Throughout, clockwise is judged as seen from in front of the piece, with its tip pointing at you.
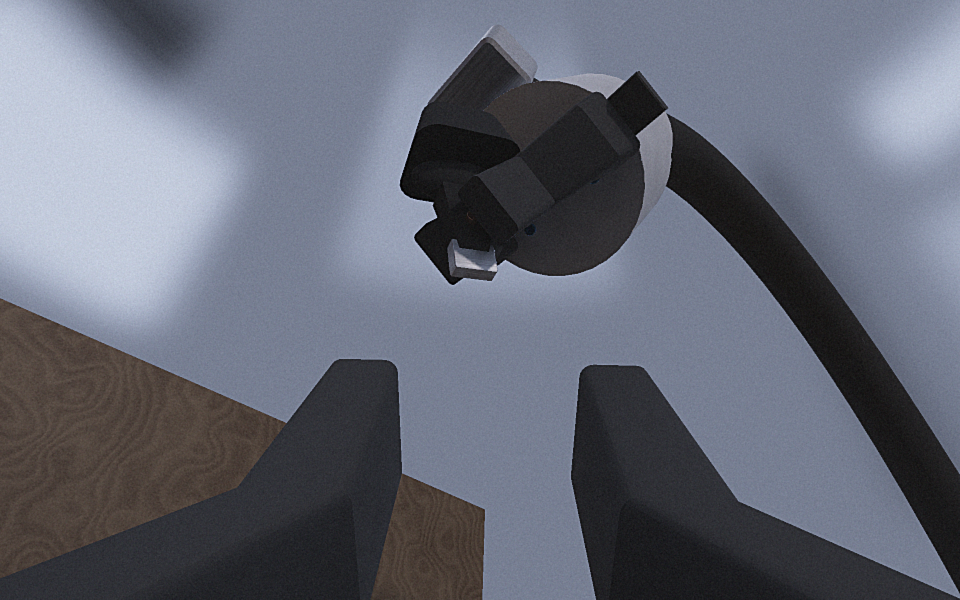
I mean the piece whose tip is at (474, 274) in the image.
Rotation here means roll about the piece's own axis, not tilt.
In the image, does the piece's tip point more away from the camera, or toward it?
toward
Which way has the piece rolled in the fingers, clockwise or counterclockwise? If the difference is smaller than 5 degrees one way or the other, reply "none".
counterclockwise
